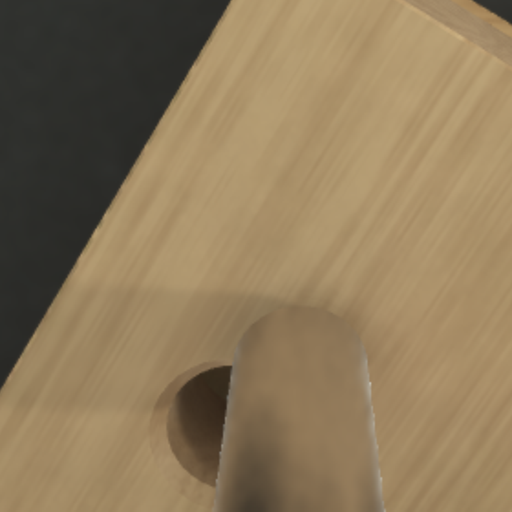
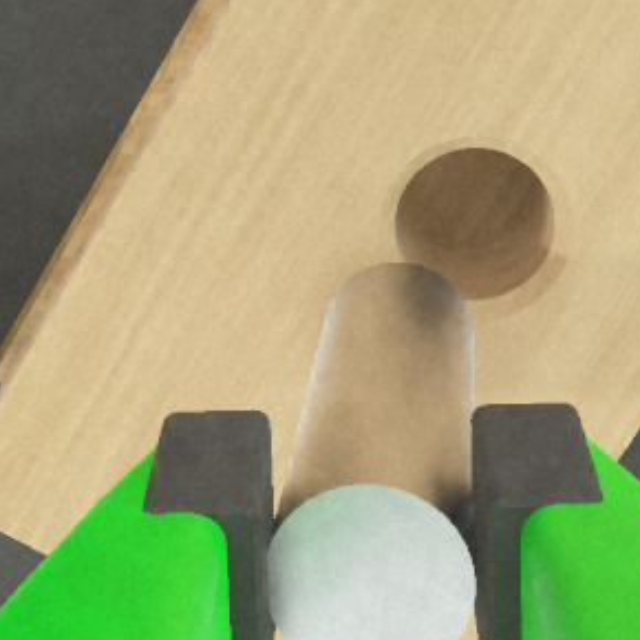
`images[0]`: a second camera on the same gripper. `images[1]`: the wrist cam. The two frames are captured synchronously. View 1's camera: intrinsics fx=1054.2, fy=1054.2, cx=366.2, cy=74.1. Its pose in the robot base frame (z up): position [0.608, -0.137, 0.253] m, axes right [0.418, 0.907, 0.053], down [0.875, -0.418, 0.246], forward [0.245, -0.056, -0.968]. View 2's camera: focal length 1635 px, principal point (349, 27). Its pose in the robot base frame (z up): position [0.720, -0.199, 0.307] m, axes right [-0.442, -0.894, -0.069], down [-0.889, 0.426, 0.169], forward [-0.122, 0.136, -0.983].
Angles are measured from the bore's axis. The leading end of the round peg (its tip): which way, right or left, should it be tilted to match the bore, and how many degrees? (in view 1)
Right, 4°

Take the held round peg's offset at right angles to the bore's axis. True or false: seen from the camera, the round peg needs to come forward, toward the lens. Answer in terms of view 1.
False

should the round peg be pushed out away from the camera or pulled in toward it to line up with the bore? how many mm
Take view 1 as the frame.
pushed out away from the camera, 12 mm

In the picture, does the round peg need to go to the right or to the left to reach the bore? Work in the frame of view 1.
It needs to go to the left.

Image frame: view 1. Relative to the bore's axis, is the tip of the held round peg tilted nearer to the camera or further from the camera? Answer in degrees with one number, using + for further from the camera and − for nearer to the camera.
-1
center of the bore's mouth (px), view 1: (233, 436)
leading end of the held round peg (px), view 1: (300, 368)
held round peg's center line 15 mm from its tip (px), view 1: (299, 439)
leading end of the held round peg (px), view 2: (398, 334)
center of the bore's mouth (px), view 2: (475, 230)
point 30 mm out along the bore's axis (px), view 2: (500, 339)
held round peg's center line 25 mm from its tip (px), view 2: (387, 430)
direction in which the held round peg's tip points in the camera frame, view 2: [0.07, -0.18, 0.98]
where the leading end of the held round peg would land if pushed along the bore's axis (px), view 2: (398, 325)
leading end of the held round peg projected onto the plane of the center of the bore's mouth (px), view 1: (301, 358)
